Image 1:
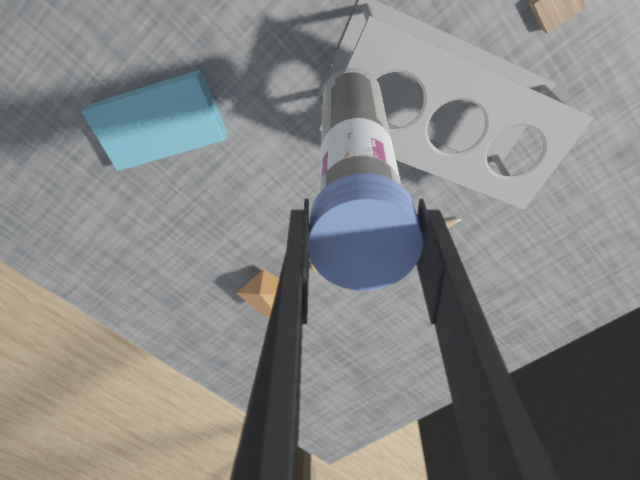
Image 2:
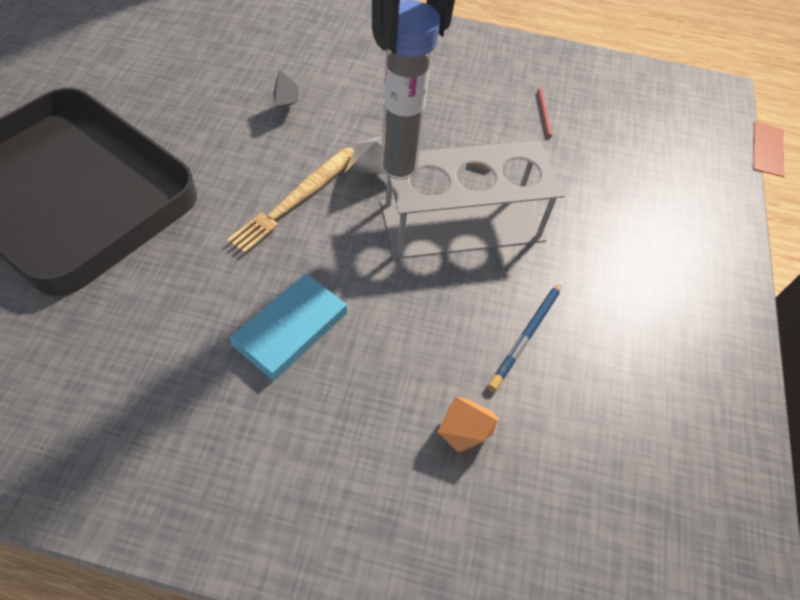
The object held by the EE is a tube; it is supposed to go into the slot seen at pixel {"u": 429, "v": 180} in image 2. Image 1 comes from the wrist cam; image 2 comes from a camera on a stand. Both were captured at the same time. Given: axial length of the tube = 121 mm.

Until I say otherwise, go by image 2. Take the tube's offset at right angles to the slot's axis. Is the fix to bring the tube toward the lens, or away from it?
Away from the lens, 7.0 mm.
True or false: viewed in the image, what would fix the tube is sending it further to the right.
True
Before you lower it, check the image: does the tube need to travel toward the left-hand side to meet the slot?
No
